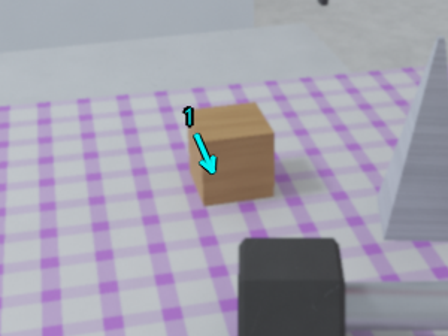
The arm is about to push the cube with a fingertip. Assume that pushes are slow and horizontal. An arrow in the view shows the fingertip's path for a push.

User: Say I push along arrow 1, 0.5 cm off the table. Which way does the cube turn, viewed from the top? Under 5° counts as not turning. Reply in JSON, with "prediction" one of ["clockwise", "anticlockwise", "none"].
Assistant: {"prediction": "anticlockwise"}
